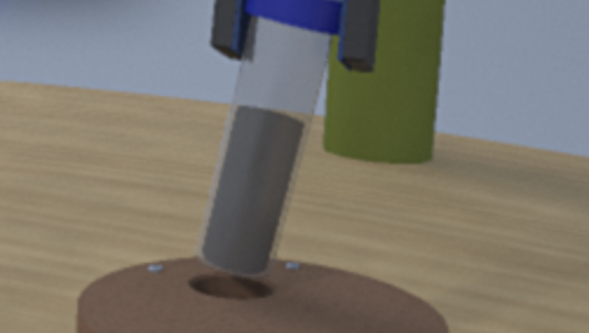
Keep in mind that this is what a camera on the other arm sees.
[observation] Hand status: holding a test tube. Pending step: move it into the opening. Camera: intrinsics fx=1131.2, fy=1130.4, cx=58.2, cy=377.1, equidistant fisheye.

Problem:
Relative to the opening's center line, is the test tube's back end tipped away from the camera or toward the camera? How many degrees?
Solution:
Toward, 1 degree
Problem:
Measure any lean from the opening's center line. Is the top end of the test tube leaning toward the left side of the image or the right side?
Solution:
Right side
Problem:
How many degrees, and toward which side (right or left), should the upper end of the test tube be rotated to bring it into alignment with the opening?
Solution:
10° to the left
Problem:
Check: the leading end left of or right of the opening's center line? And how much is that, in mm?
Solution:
Left, 0.4 mm
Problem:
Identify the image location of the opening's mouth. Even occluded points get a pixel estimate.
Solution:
(232, 285)
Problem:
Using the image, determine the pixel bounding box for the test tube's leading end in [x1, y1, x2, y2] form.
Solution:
[198, 251, 266, 279]
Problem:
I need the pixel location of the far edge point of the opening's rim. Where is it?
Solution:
(233, 273)
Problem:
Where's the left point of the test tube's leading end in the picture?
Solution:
(198, 256)
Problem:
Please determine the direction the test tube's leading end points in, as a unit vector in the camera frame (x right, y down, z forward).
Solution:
[-0.19, 0.89, 0.42]
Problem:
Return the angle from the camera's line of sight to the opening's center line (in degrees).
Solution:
73 degrees
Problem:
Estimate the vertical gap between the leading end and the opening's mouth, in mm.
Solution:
6.1 mm
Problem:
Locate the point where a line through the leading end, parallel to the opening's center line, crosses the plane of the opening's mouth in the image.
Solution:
(231, 286)
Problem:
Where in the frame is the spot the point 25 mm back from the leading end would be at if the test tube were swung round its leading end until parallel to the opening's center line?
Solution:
(238, 173)
